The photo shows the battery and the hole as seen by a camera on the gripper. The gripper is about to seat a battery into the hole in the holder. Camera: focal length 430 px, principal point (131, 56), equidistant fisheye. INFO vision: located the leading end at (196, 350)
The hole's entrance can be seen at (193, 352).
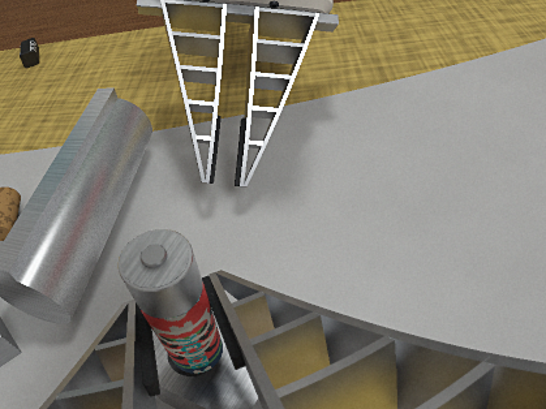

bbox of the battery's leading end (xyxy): [171, 327, 223, 373]
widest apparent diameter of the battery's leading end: 53 px
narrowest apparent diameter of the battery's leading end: 45 px
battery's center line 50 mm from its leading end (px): (154, 258)
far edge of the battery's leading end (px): (186, 330)
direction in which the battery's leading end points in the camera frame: [0.27, 0.84, 0.47]
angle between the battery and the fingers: 62.8 deg
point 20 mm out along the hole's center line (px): (180, 327)
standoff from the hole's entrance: 7.0 mm
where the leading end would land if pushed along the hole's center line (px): (201, 358)
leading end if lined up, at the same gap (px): (189, 344)
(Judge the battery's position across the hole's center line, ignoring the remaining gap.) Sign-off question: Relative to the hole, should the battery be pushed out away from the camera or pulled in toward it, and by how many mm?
Out away from the camera, 2.7 mm
